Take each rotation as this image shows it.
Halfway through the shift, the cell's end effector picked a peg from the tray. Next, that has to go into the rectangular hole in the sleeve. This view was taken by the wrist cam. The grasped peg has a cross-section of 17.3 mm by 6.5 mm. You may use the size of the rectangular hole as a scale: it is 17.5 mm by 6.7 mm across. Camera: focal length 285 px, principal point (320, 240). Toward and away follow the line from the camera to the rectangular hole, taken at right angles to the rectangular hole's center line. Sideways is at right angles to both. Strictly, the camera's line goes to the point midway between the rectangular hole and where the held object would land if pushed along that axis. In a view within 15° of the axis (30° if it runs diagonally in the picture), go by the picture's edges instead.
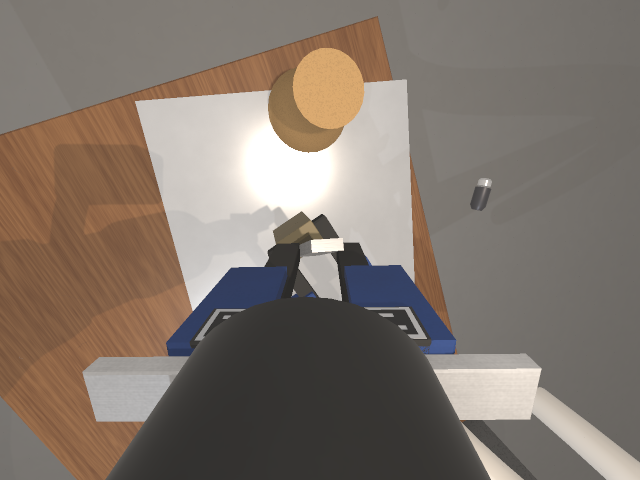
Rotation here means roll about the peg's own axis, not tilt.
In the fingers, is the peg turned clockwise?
no
